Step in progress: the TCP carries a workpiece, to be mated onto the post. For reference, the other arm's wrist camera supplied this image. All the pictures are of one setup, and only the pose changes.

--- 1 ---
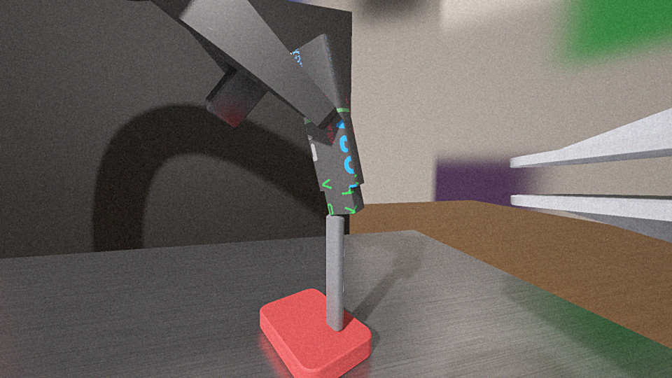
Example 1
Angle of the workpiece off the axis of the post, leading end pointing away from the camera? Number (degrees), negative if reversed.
2
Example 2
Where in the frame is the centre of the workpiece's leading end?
(347, 211)

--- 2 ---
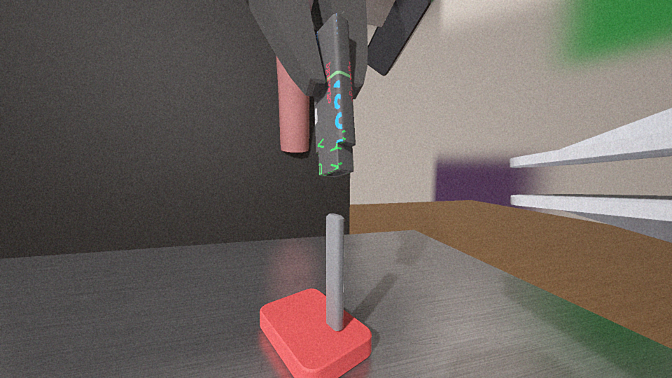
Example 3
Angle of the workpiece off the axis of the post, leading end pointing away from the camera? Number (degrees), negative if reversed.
-14
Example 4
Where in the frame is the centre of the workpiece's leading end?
(336, 173)
